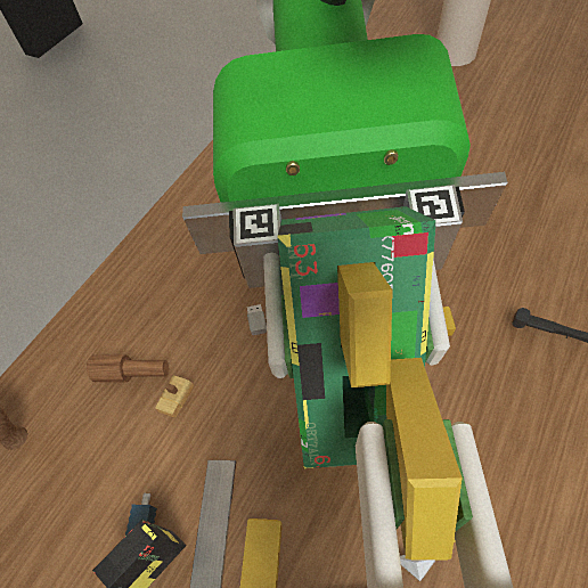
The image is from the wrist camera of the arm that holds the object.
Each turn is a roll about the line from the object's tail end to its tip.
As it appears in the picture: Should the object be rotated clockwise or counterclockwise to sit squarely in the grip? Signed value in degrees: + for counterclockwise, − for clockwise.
-8
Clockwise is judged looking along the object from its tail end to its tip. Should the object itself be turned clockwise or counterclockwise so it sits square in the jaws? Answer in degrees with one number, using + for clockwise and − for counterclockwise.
+8
